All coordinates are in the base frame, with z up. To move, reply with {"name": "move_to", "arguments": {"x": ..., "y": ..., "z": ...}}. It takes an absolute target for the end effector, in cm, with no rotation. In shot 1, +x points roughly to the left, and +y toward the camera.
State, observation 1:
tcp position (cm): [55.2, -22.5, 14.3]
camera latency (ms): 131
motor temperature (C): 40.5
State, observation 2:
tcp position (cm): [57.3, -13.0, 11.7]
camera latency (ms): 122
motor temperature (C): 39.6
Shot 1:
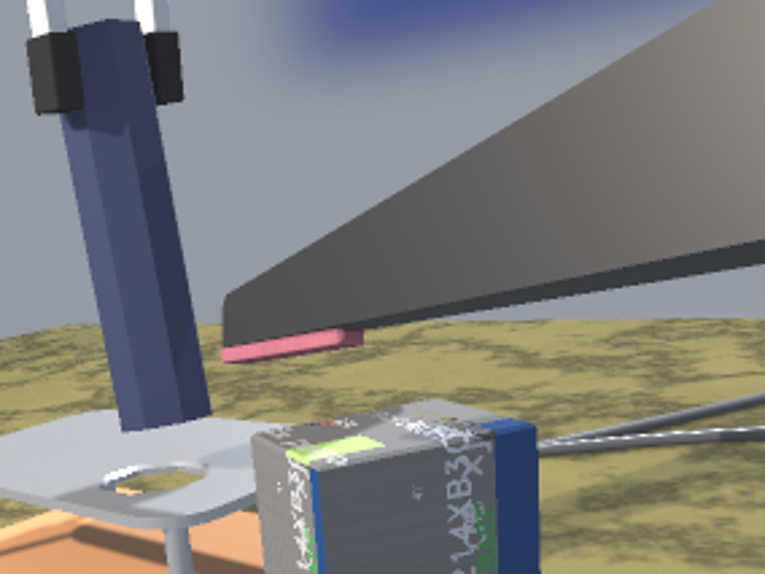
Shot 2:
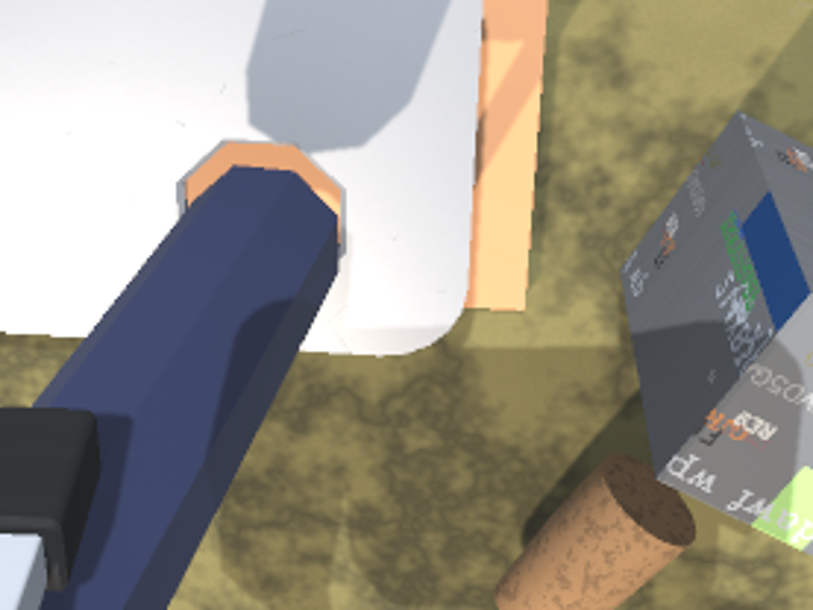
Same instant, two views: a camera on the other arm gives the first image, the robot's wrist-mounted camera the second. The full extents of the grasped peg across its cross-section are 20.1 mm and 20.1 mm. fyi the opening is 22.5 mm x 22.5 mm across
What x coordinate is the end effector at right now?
57.3 cm

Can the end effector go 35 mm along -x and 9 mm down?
{"name": "move_to", "arguments": {"x": 53.8, "y": -13.0, "z": 10.8}}

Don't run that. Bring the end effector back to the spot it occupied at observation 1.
{"name": "move_to", "arguments": {"x": 55.2, "y": -22.5, "z": 14.3}}
